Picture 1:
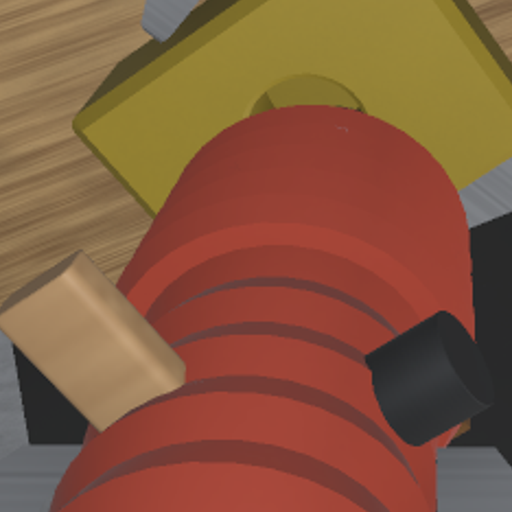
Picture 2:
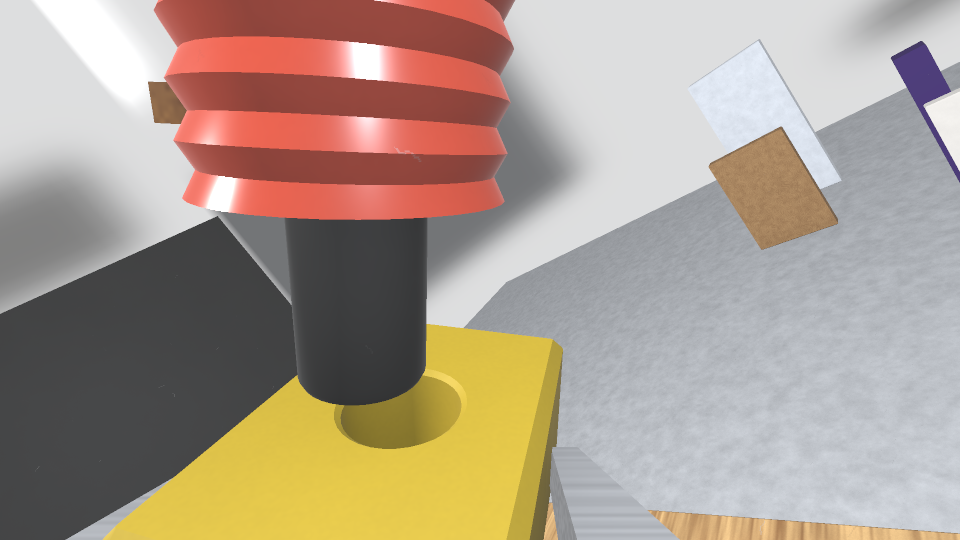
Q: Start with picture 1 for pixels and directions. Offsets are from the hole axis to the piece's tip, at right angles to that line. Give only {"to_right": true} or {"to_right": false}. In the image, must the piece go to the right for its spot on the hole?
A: {"to_right": false}
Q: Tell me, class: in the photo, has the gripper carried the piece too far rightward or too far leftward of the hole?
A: It has carried it too far rightward.
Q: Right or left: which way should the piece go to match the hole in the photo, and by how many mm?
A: Left, 5 mm
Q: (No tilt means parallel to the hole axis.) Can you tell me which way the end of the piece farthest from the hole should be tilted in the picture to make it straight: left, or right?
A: Right
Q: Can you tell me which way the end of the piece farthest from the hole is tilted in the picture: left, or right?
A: Left
